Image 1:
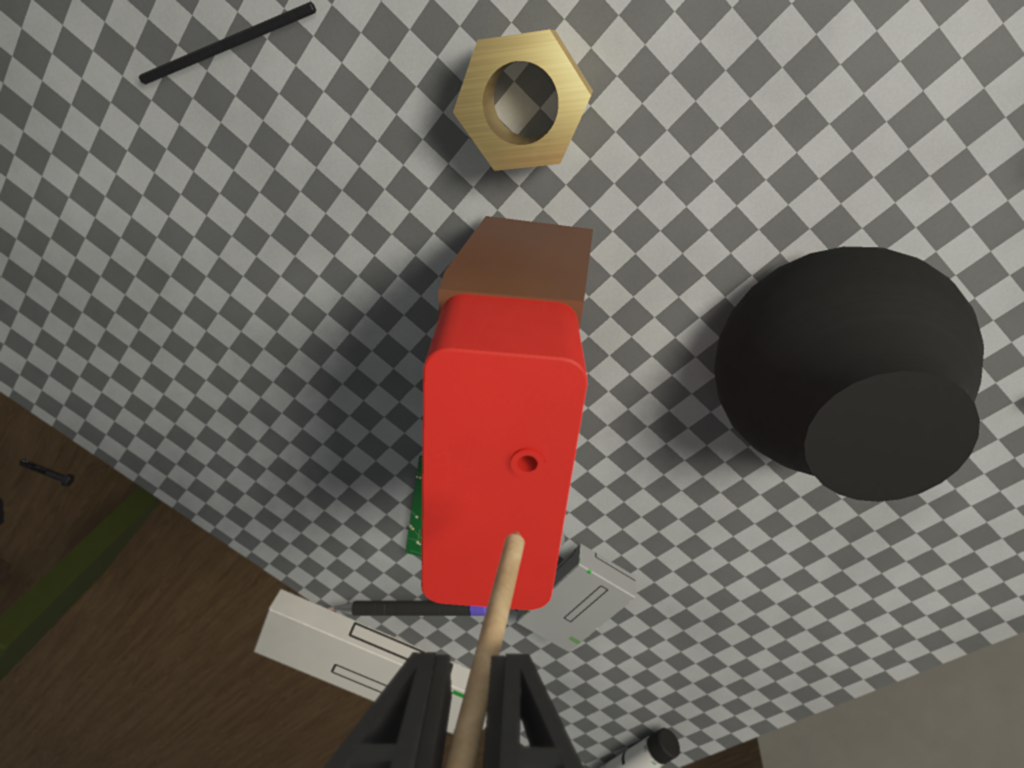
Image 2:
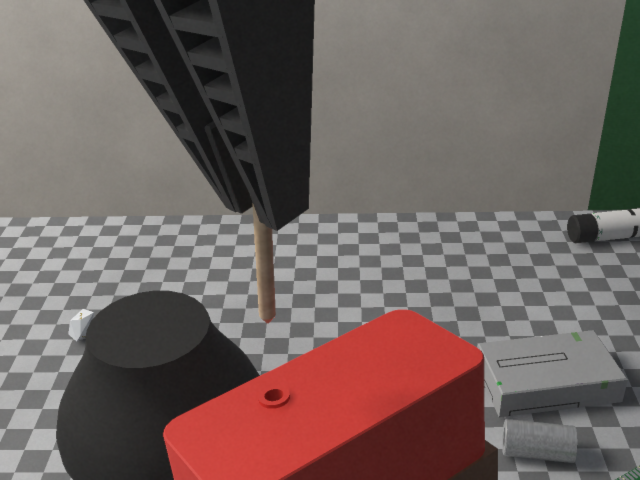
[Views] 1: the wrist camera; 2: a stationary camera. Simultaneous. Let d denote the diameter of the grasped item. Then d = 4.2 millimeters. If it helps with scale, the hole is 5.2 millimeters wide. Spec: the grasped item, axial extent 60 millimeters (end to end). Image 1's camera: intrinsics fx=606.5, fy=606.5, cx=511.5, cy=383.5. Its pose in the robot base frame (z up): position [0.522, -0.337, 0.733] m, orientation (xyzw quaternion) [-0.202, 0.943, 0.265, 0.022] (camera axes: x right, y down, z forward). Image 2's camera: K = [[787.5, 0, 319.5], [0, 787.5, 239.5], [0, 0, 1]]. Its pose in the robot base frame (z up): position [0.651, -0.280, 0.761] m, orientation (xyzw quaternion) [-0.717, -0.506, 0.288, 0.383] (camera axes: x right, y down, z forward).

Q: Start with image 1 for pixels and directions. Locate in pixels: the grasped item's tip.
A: [516, 533]
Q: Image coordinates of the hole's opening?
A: [527, 463]
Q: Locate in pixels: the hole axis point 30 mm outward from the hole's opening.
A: [527, 553]
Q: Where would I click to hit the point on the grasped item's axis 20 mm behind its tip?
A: [498, 608]
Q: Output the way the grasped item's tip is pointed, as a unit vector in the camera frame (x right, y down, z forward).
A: [0.18, -0.49, 0.85]
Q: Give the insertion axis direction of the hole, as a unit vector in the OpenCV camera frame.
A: [0.02, -0.50, 0.86]
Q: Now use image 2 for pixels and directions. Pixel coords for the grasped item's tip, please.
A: [267, 322]
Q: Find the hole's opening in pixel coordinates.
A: [273, 395]
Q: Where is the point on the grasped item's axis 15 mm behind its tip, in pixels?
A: [265, 273]
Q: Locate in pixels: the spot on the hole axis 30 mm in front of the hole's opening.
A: [258, 298]
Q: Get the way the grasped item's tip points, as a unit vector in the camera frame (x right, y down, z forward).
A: [0.00, 0.83, 0.56]
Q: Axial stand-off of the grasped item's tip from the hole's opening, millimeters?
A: 24.0 mm
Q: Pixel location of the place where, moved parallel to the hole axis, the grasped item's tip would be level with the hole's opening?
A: [279, 398]
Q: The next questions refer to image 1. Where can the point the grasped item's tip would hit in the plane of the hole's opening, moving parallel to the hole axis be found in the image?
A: [518, 464]
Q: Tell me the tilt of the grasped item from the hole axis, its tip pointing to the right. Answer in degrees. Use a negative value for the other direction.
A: 8.9
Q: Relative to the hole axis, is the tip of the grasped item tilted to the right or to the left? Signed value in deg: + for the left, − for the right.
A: -8.9
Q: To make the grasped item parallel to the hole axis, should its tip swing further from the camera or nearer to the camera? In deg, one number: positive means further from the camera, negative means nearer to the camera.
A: -0.2
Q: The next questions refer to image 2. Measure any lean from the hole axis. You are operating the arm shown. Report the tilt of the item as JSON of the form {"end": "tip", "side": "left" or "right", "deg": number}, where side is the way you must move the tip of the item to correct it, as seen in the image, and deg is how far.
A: {"end": "tip", "side": "right", "deg": 4.5}
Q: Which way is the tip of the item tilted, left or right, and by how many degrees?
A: Left, 4.5 degrees
